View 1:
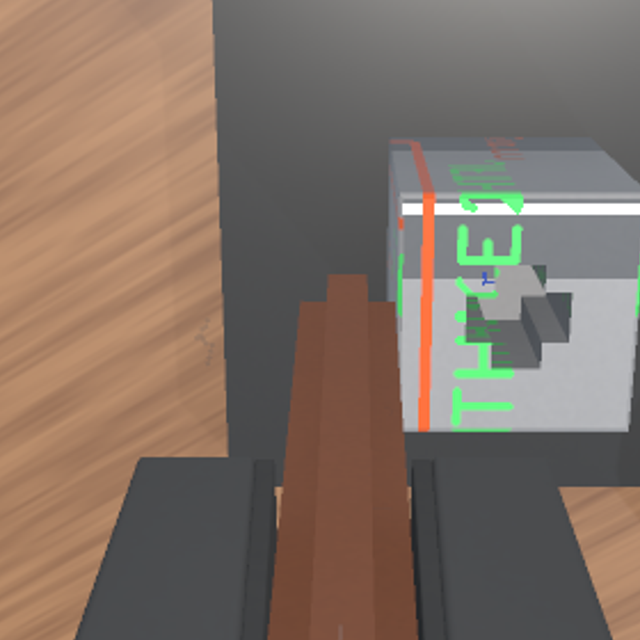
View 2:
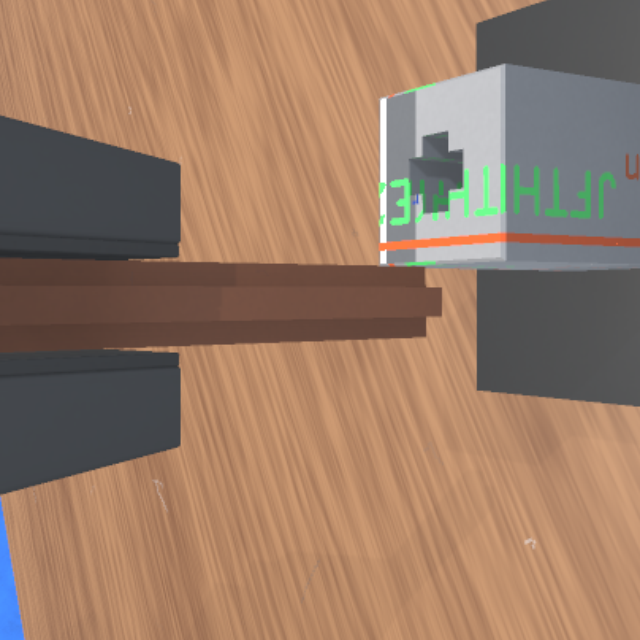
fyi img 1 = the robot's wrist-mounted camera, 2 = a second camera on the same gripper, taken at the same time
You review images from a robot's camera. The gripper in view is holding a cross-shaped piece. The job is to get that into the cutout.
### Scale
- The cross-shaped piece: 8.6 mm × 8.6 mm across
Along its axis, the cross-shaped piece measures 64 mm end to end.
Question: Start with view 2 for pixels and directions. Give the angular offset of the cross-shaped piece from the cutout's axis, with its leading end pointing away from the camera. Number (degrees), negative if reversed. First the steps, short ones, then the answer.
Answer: If it were straight, the cross-shaped piece would be seen about 49° from end-on
It's seen about 44° from end-on
Its rear end leans 49 - 44 = 5° nearer to the camera, so its leading end points further from the camera
Answer: 5
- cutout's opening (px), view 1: [518, 317]
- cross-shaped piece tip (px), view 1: [347, 319]
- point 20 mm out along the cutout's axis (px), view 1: [544, 379]
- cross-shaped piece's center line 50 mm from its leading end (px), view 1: [343, 593]
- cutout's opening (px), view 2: [435, 173]
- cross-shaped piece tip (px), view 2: [415, 302]
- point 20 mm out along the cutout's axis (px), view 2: [303, 162]
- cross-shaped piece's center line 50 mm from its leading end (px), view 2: [48, 304]
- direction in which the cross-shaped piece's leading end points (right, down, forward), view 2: [0.82, -0.01, 0.57]
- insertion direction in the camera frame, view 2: [0.87, 0.00, 0.49]
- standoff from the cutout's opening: 2.9 mm
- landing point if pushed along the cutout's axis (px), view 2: [432, 302]
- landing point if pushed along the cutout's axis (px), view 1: [347, 312]
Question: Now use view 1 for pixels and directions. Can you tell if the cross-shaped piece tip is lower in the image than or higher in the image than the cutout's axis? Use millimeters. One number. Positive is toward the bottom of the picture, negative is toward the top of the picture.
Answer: -0.5
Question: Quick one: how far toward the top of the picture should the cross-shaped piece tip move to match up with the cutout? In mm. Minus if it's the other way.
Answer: -0.5
